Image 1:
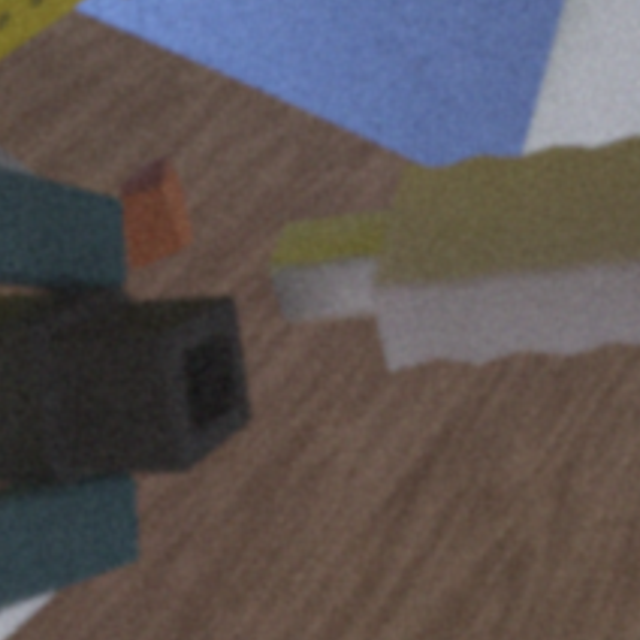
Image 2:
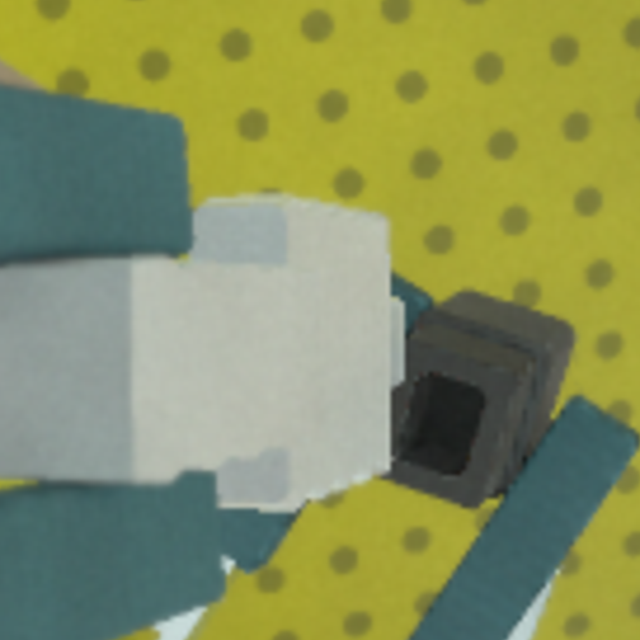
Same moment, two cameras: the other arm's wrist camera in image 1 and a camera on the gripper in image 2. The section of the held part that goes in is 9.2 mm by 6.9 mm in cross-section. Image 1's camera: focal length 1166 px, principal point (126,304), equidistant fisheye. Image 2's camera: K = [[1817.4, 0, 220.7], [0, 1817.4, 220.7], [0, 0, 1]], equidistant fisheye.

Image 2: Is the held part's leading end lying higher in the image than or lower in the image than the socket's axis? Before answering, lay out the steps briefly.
Tip at (373,341), socket at (440,424)
Gap along the axis ≈ 5.7 mm
Pushed straight in, it lands at (386,334)
Its miss has a component of 87.8 px up in the image
Scale that way ≈ 9.41 px/mm
Offset = 87.8 / 9.41 = 9.3 mm
=> Higher

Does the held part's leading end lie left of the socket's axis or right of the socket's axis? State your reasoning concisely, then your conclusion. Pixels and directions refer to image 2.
Tip at (373,341), socket at (440,424)
Gap along the axis ≈ 5.7 mm
Pushed straight in, it lands at (386,334)
Its miss has a component of 55.9 px left
Scale that way ≈ 9.3 px/mm
Offset = 55.9 / 9.3 = 6.0 mm
=> Left

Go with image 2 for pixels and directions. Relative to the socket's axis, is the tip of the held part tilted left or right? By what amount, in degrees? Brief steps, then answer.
Tip at (373,341)
50 mm back along its center line: (219,356)
If it were straight, that would be at (215,429)
The difference has a component of 3.2 px right
At about 12.53 px/mm, that's 3.2 / 12.53 = 0.3 mm
Its rear end leans asin(0.3 / 50) = 0° that way
=> 0 degrees

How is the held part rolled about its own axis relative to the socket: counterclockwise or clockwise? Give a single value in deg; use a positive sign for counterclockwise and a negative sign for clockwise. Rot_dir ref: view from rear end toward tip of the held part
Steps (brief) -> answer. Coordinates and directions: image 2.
Across its tip, its midline runs from (372,298) to (373,384)
Matched to the socket, that would run from (386,300) to (360,382)
So it's rolled about 19° counterclockwise
=> +19

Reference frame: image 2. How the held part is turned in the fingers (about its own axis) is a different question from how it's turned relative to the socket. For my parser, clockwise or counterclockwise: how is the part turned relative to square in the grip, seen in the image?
clockwise

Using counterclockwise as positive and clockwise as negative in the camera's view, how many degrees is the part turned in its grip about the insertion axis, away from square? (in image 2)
-5°

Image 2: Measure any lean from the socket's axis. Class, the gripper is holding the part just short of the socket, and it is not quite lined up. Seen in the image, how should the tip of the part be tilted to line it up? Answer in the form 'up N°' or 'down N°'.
up 6°

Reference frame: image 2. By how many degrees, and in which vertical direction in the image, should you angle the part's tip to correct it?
6° up
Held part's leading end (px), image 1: (285,272)
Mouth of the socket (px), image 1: (211,380)
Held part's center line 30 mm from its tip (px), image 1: (605,236)
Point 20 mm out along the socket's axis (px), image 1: (420,375)
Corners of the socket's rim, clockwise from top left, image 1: (181,355), (228,327), (239,404), (193,437)
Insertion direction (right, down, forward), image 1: [-0.86, 0.05, 0.51]
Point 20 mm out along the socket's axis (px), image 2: (397,462)
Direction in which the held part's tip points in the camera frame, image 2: [0.31, 0.04, 0.95]
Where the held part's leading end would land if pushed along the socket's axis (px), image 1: (231,276)
